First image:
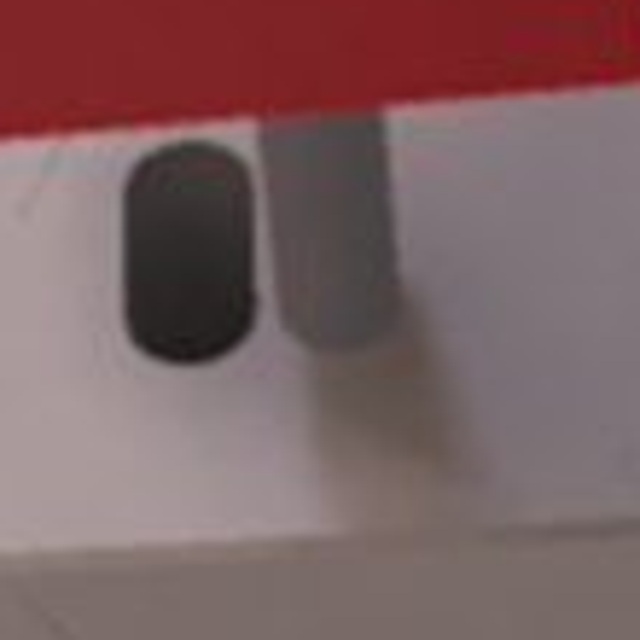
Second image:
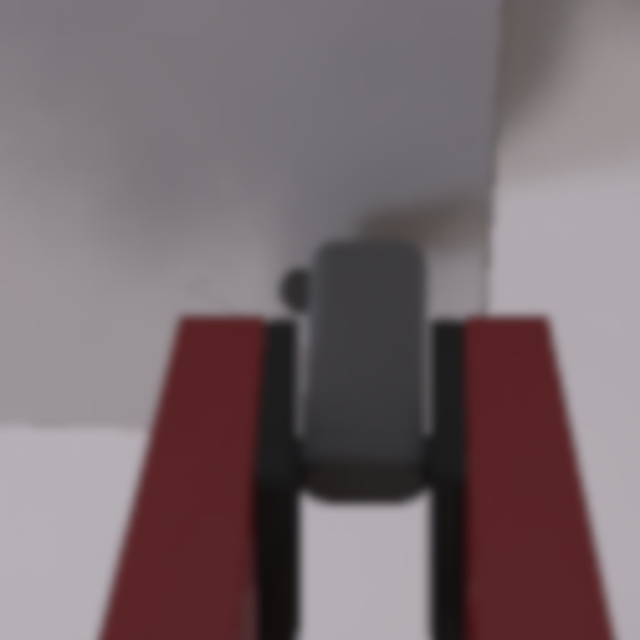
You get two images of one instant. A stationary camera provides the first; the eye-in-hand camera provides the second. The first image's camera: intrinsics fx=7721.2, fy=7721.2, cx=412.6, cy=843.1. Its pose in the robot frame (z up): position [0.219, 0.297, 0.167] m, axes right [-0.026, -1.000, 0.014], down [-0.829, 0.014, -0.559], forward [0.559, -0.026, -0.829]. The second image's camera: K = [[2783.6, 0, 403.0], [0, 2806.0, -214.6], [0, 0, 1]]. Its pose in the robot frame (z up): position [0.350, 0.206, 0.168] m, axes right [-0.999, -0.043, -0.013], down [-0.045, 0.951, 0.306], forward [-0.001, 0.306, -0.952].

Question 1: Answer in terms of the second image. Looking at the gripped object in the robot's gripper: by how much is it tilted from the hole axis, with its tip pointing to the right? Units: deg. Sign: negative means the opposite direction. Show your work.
Tip at (368, 260)
20 mm back along its center line: (364, 437)
If it were straight, that would be at (359, 437)
The difference has a component of 5.4 px to the right
At about 16.61 px/mm, that's 5.4 / 16.61 = 0.3 mm
Its rear end leans asin(0.3 / 20) = 1° that way, so its tip points to the left
Answer: -1
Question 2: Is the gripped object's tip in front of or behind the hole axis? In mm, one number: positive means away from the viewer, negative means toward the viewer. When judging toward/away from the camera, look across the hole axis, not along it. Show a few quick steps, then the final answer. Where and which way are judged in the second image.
The second image: tip at (368, 260), hole at (336, 292)
The first image: tip at (334, 248), hole at (189, 252)
Let g be the gap along the axis, d the offset away from the second image's camera, and s the offset to the right in the second image
s ≈ 2.0 mm
In the second image it looks -2.3 mm out along the axis: 0.53 g + 0.85 d - 0.01 s = -2.3
In the first image it looks 4.0 mm across the axis (right is positive): -0.99 d - 0.11 s = 4.0
Solving: g = 2.5 mm, d = -4.3 mm
Answer: -4.3
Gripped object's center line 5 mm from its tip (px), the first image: (322, 135)
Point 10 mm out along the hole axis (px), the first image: (159, 20)
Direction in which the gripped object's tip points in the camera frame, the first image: [0.06, 0.54, 0.84]
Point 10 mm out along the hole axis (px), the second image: (330, 376)
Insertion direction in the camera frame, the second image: [0.02, -0.37, 0.93]
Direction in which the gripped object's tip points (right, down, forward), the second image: [0.00, -0.37, 0.93]
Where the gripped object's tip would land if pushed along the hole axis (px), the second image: (369, 240)
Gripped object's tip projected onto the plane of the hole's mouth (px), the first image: (340, 303)
